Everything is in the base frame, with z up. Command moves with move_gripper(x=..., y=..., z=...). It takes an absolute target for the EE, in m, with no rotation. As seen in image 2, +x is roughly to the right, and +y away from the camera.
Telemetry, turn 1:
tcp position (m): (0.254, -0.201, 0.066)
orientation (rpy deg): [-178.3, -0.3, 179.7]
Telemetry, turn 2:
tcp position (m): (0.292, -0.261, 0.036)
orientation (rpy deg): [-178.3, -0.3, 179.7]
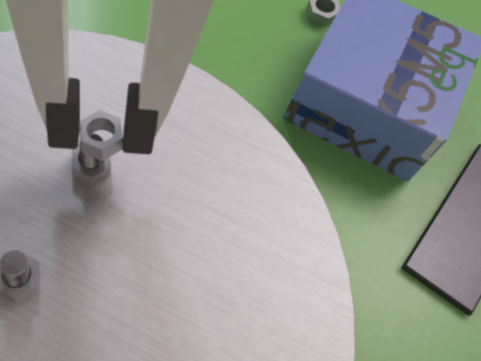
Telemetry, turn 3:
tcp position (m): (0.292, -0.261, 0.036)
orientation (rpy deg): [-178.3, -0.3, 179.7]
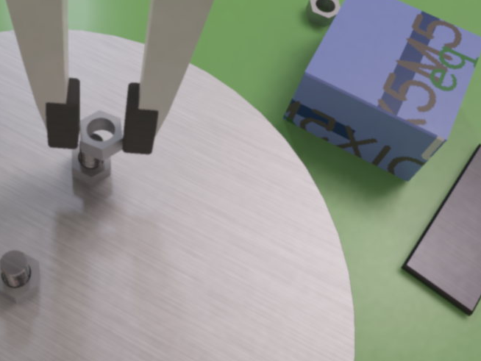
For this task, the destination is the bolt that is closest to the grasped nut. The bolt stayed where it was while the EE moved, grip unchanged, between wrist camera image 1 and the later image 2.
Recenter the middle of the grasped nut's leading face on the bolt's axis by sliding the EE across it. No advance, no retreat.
move_gripper(x=0.290, y=-0.261, z=0.036)
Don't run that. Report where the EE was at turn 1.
(0.254, -0.201, 0.066)
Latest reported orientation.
[-178.3, -0.3, 179.7]
